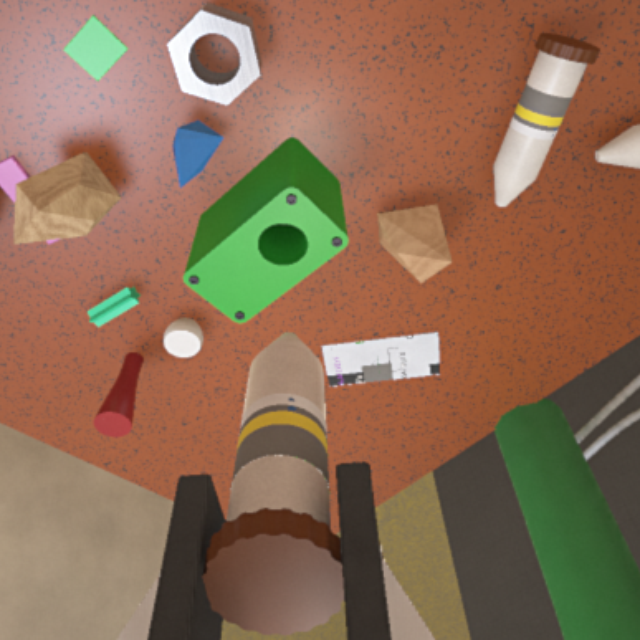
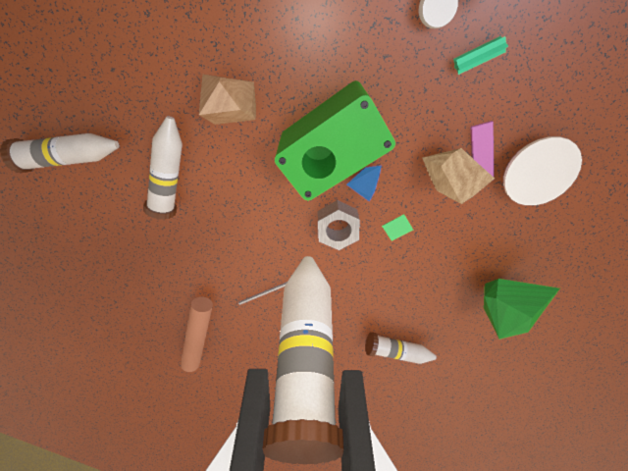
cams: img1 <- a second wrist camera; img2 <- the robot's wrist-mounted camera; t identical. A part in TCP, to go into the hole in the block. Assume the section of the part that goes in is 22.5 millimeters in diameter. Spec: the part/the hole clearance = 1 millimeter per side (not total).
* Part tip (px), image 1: [288, 339]
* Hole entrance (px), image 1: [282, 244]
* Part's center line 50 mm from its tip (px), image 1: [282, 445]
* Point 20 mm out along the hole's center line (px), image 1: [282, 268]
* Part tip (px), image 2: [308, 260]
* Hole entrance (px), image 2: [318, 162]
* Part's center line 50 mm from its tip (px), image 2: [305, 347]
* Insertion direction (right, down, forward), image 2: [0.00, -0.54, 0.84]
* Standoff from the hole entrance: 89.1 mm
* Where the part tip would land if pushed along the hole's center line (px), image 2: [309, 187]
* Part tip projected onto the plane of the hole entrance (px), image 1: [290, 208]
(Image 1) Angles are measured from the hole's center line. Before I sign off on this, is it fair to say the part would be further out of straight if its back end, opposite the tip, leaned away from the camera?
No
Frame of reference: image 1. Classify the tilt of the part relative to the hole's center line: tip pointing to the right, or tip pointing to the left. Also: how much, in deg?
Right, 1°
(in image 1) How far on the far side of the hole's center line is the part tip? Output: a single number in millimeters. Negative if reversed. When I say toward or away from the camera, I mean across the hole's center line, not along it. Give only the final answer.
-20.4
